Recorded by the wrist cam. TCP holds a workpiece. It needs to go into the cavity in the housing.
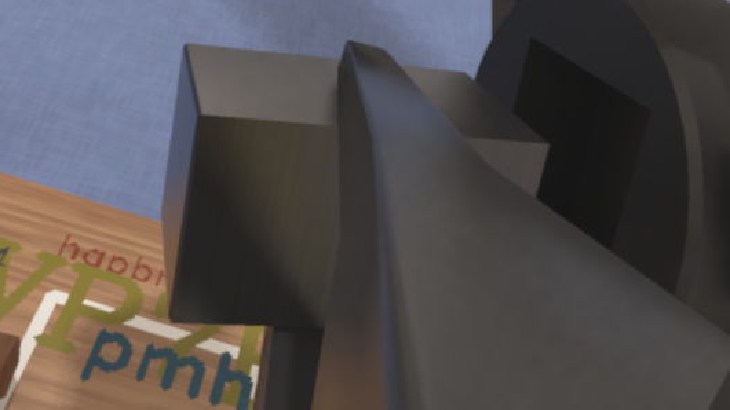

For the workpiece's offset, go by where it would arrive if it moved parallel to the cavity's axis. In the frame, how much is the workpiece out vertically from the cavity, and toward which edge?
4.6 mm, toward the bottom edge
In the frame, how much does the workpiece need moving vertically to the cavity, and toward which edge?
4.6 mm, toward the top edge
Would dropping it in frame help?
No
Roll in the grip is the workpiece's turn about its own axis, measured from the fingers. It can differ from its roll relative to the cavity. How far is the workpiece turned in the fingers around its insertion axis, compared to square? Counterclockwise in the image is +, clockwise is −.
4°
